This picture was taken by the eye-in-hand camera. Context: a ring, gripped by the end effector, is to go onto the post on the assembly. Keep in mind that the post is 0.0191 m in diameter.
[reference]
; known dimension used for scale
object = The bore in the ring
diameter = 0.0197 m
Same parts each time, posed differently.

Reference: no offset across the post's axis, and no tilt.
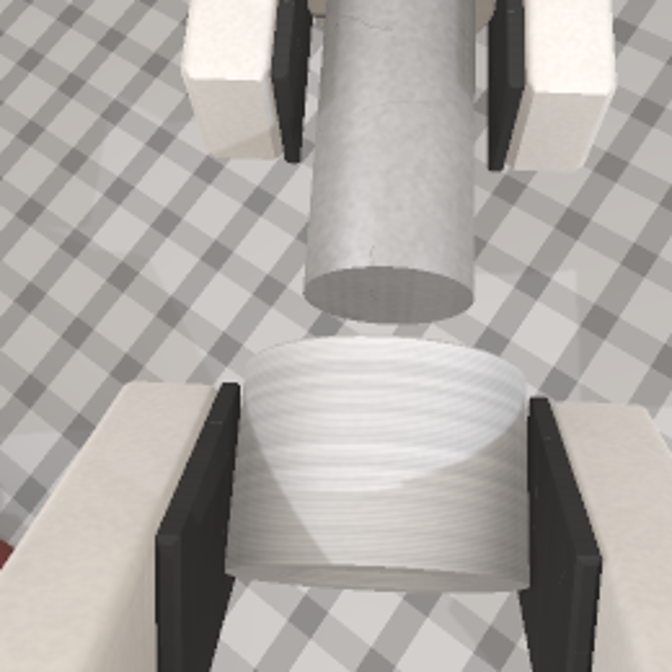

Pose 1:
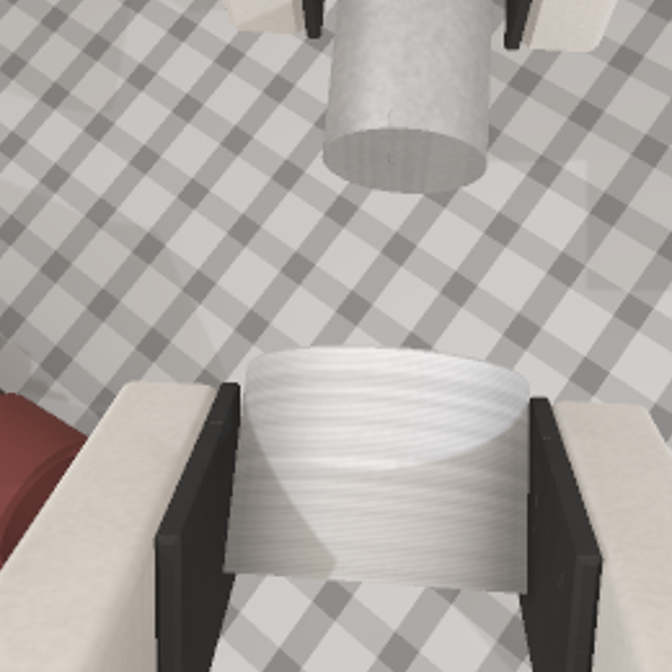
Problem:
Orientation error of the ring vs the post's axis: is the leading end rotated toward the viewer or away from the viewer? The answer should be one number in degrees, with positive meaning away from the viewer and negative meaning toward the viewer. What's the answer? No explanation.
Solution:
0

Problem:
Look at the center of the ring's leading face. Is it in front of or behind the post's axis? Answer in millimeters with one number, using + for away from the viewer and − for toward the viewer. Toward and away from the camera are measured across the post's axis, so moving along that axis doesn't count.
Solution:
0.0
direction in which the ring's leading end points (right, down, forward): [0.07, -0.93, 0.35]
